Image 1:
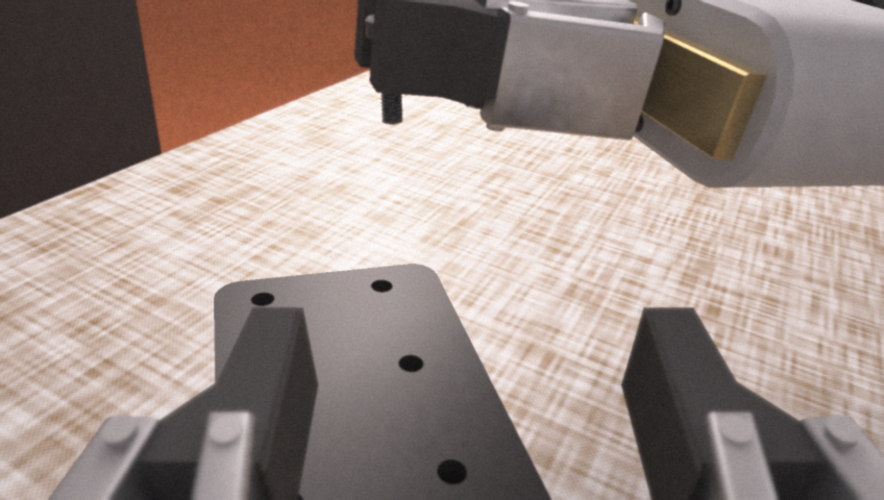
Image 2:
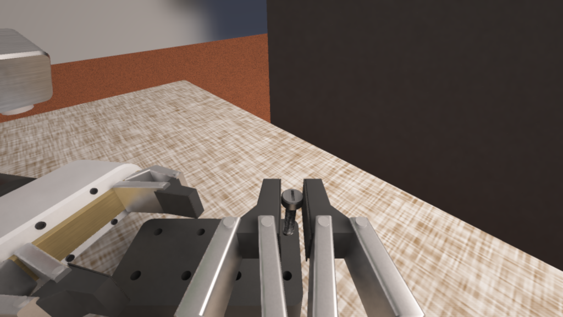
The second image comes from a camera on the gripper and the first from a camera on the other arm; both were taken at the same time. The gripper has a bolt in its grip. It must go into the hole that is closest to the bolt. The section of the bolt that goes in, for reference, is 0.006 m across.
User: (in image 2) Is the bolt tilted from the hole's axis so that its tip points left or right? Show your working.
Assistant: Tip at (288, 230)
20 mm back along its center line: (291, 205)
If it were straight, that would be at (289, 207)
The difference has a component of 2.4 px right
At about 1.94 px/mm, that's 2.4 / 1.94 = 1.2 mm
Its rear end leans asin(1.2 / 20) = 3° that way, so its tip points left
Final answer: left

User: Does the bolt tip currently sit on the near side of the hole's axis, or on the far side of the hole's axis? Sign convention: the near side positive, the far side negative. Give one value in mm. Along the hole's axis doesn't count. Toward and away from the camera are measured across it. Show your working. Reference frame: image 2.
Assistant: Image 2: tip at (288, 230), hole at (287, 275)
Image 1: tip at (392, 121), hole at (381, 285)
Let g be the gap along the axis, d the offset away from image 2's camera, and s the offset to the right in image 2
s ≈ -0.1 mm
In image 2 it looks 22.5 mm out along the axis: 0.43 g + 0.9 d = 22.5
In image 1 it looks 44.4 mm out along the axis: 0.81 g - 0.11 d + 0.58 s = 44.4
Solving: g = 54.7 mm, d = -1.1 mm
Final answer: 1.1

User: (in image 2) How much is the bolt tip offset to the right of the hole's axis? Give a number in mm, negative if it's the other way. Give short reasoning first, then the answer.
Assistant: Tip at (288, 230), hole at (287, 275)
Gap along the axis ≈ 54.7 mm
Pushed straight in, it lands at (287, 277)
Its miss has a component of 0.1 px left
Scale that way ≈ 1.4 px/mm
Offset = 0.1 / 1.4 = 0.1 mm
Final answer: -0.1

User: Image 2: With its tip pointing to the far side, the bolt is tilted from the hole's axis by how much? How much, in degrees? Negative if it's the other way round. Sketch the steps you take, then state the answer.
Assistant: If it were straight, the bolt would be seen about 35° from end-on
It's seen about 39° from end-on
Its rear end leans 39 - 35 = 4° to the far side, so its tip points to the near side
Final answer: -4
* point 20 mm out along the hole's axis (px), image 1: (383, 231)
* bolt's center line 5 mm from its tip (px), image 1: (391, 103)
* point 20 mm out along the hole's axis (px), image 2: (287, 261)
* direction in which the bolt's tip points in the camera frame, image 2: [-0.06, 0.84, 0.55]
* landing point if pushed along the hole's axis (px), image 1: (385, 285)

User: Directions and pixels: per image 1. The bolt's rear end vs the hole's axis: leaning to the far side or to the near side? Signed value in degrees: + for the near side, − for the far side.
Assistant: -3

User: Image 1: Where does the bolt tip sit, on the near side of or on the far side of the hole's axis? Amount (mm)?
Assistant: 0.2 mm to the far side
